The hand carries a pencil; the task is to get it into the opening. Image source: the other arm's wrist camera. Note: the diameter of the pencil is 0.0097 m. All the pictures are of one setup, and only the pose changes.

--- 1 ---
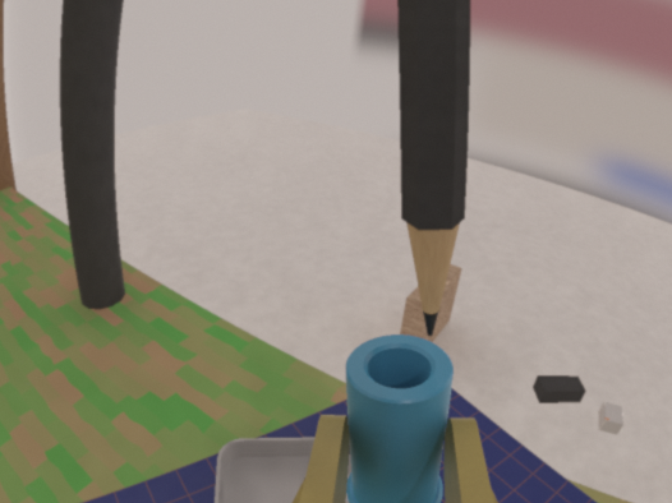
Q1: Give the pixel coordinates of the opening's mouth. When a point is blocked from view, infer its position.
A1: (399, 364)
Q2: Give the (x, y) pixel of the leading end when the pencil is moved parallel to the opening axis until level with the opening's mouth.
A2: (428, 353)
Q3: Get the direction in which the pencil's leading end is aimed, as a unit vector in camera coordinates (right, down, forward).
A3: [0.02, 0.86, 0.50]

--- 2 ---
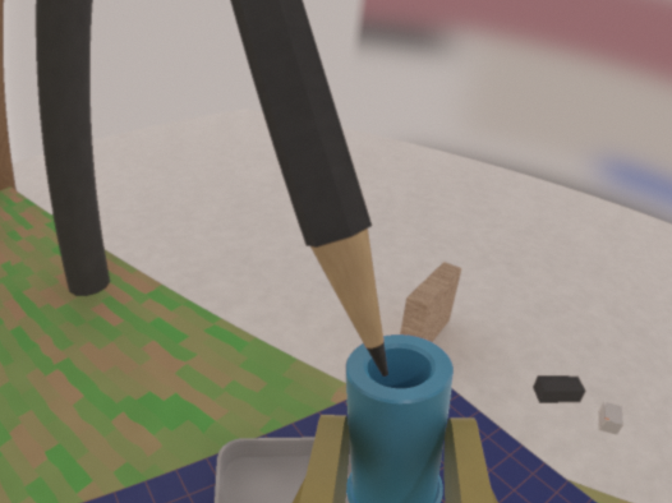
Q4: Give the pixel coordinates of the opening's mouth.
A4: (399, 364)
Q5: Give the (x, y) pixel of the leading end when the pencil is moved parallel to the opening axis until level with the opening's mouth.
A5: (385, 403)
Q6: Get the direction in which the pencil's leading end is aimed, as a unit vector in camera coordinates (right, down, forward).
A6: [0.28, 0.92, 0.26]

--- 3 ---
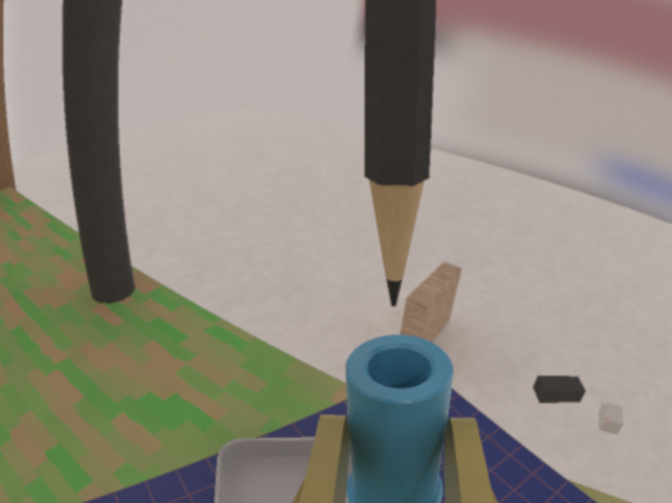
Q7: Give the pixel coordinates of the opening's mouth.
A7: (399, 364)
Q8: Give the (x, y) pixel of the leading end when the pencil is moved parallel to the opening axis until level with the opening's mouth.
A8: (392, 354)
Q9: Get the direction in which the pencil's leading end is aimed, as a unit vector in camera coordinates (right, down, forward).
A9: [-0.02, 0.88, 0.47]

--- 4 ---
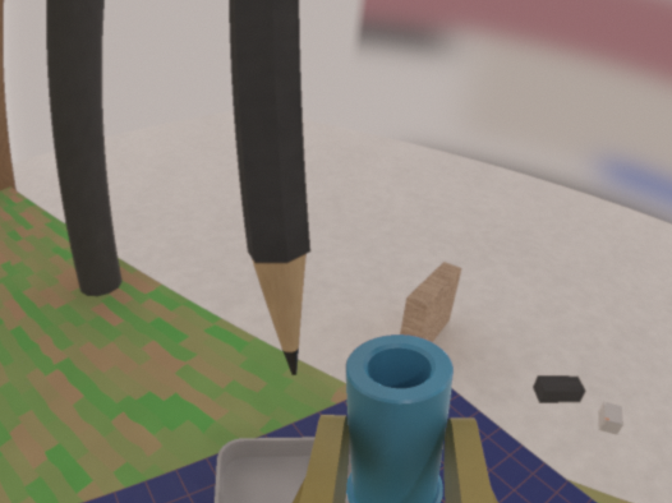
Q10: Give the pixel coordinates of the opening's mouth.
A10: (399, 364)
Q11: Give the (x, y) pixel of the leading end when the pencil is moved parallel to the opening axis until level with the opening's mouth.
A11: (294, 378)
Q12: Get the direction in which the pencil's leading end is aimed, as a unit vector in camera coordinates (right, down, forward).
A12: [0.00, 0.91, 0.42]

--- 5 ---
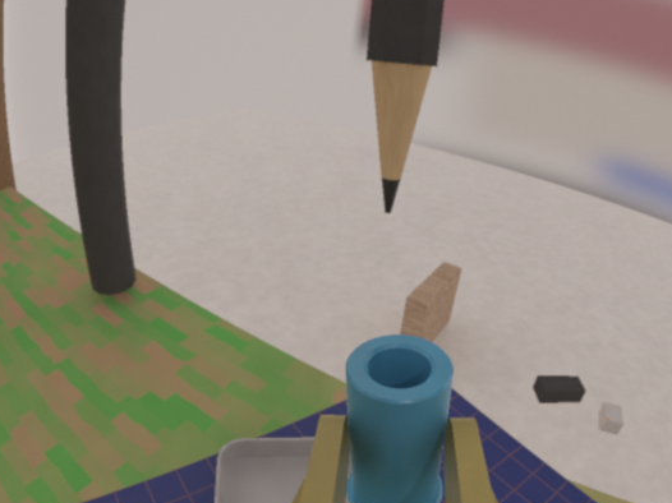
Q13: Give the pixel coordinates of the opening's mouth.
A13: (399, 364)
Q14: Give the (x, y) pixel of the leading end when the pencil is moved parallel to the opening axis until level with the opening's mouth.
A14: (385, 357)
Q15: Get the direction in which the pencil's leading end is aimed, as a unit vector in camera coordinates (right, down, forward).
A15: [-0.09, 0.88, 0.47]

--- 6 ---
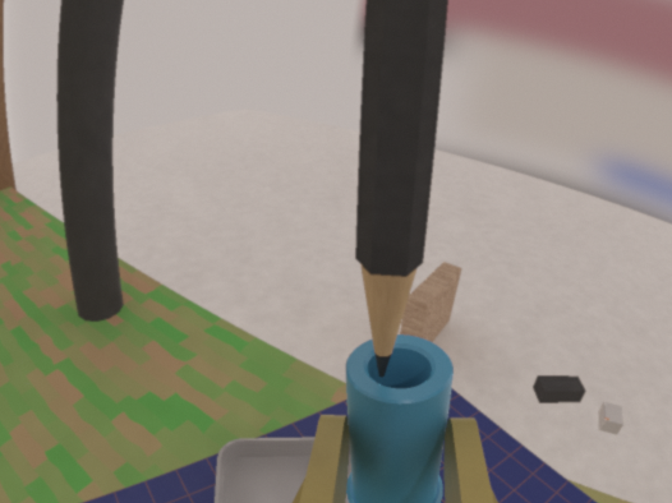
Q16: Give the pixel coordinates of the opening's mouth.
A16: (399, 364)
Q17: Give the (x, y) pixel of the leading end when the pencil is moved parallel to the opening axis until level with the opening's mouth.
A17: (381, 376)
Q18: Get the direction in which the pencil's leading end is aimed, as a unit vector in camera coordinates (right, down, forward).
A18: [-0.06, 0.86, 0.51]

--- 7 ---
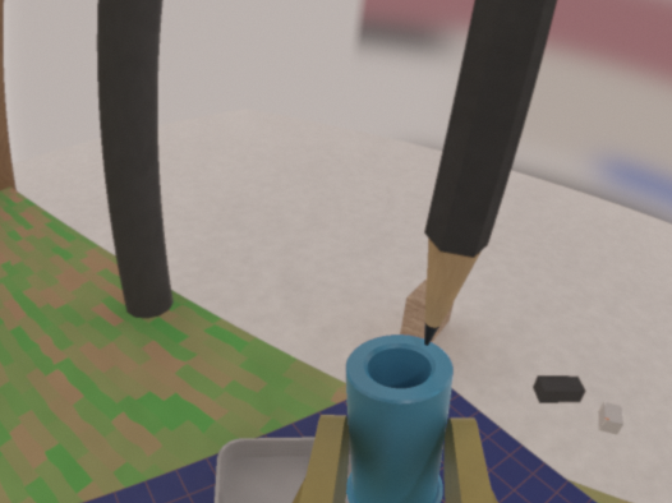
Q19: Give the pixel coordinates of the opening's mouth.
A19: (399, 364)
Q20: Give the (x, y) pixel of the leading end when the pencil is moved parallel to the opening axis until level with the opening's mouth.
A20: (425, 357)
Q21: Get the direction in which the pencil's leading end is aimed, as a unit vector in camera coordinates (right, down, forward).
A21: [-0.15, 0.79, 0.60]

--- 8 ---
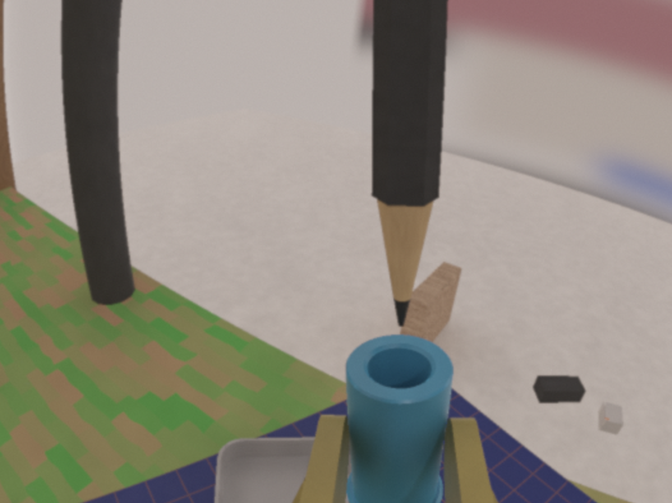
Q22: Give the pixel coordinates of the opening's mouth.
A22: (399, 364)
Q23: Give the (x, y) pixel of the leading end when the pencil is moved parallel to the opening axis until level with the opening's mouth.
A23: (399, 364)
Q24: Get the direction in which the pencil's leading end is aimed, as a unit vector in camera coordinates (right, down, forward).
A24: [-0.02, 0.88, 0.47]
